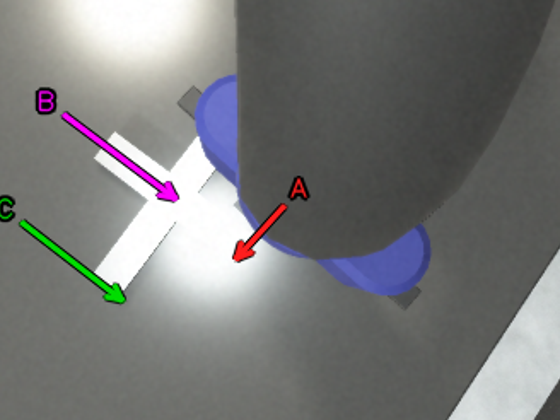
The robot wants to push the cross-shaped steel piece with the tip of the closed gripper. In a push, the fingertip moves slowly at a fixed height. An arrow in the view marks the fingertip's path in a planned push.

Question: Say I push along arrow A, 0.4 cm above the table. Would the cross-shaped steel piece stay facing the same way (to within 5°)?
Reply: No
